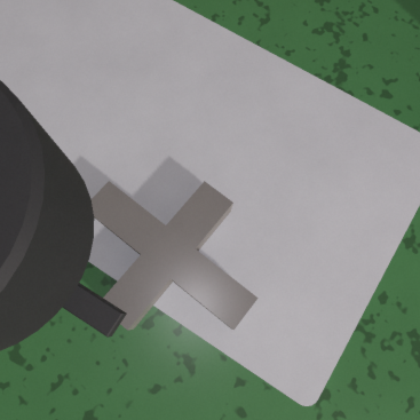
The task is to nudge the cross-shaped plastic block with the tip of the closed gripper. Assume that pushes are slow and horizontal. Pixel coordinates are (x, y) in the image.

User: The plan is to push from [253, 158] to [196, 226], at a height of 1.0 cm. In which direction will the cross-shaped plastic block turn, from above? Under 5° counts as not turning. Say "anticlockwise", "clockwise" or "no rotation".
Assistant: no rotation
